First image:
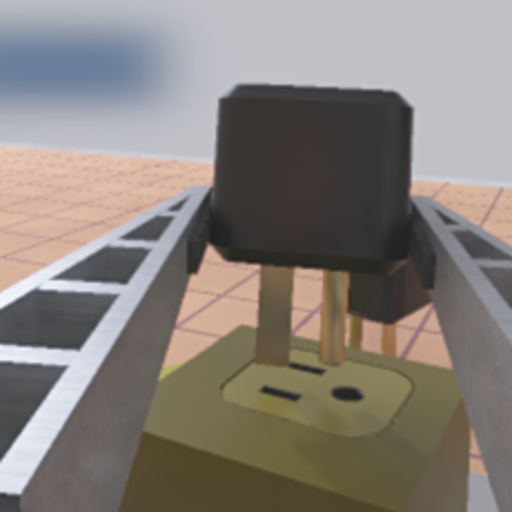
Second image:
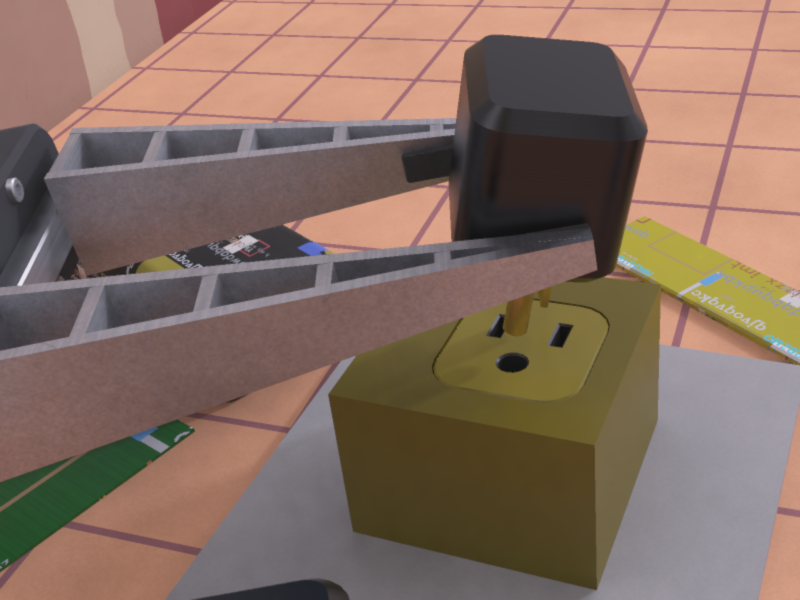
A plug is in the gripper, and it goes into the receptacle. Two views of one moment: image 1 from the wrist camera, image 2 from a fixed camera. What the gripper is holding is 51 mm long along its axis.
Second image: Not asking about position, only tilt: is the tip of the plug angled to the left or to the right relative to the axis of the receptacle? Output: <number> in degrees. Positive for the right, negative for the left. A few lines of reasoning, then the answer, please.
Tip at (512,312)
50 mm back along its center line: (553,78)
If it were straight, that would be at (497,74)
The difference has a component of 55.2 px to the right
At about 5.86 px/mm, that's 55.2 / 5.86 = 9.4 mm
Its tail end leans asin(9.4 / 50) = 11° that way, so its tip points to the left
So: -11
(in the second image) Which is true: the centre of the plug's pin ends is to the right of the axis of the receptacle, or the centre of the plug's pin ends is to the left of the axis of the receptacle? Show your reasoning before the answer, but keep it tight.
Tip at (512,312), receptacle at (521,345)
Gap along the axis ≈ 5.5 mm
Pushed straight in, it lands at (514,335)
Its miss has a component of 7.1 px to the left
Scale that way ≈ 5.06 px/mm
Offset = 7.1 / 5.06 = 1.4 mm
So: Left
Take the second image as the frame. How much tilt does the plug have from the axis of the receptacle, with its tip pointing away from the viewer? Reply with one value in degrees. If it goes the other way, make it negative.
2
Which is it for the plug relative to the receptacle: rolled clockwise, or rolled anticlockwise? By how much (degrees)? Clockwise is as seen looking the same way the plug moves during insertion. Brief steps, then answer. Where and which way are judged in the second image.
Across its tip, its midline runs from (476,309) to (548,315)
Matched to the receptacle, that would run from (479,301) to (547,323)
So it's rolled about 23° anticlockwise
So: Anticlockwise, 23 degrees
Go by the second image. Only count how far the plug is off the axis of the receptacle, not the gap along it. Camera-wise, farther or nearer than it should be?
Farther
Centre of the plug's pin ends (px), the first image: (299,360)
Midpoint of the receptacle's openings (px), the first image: (318,386)
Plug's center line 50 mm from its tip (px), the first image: (314,99)
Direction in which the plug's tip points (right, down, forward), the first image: [-0.07, 0.99, -0.08]
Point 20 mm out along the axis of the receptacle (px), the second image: (516,259)
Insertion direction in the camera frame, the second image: [0.11, 0.83, 0.55]
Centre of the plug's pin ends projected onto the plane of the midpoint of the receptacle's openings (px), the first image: (299,388)
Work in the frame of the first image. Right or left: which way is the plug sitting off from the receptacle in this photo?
left
